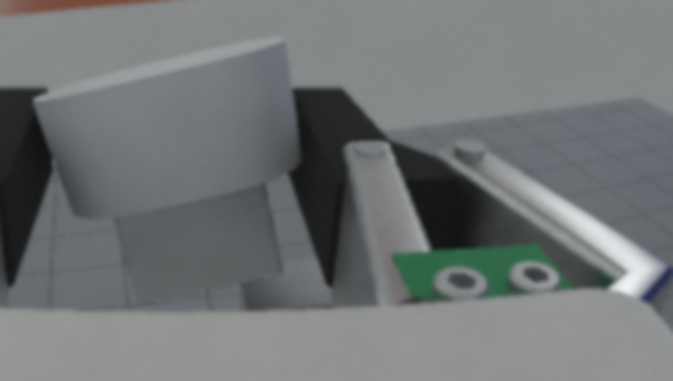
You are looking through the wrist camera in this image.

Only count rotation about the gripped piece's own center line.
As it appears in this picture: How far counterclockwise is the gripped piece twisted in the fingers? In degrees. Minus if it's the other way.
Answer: -2
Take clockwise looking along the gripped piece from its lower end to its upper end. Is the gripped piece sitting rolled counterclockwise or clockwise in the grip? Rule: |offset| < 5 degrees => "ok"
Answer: ok
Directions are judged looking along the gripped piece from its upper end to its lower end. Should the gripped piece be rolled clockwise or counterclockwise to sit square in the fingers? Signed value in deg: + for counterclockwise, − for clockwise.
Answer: +2
